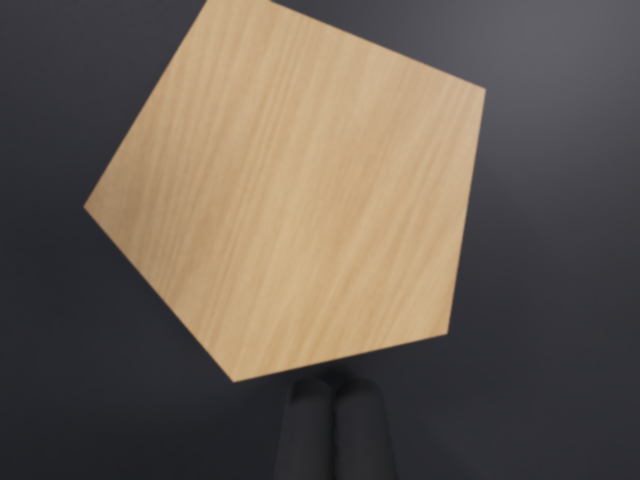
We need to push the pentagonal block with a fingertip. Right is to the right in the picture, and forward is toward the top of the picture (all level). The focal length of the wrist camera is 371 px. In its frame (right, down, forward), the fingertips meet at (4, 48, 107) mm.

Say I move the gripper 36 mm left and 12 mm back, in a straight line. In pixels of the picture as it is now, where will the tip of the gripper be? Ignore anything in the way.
(216, 438)

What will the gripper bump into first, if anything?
Nothing
